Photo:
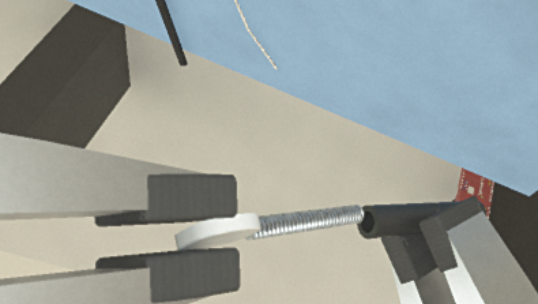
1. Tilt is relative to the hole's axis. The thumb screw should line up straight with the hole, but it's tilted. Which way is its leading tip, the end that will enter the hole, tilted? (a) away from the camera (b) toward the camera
a
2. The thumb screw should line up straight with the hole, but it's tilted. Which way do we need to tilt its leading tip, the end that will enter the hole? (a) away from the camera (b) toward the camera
b
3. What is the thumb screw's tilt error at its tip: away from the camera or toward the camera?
The tip is off by 4° away from the camera.
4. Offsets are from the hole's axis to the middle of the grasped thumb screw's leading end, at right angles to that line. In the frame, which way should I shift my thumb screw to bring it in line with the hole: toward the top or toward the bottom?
bottom
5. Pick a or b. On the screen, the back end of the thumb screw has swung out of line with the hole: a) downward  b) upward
a
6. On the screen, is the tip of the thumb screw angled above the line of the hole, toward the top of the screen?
Yes
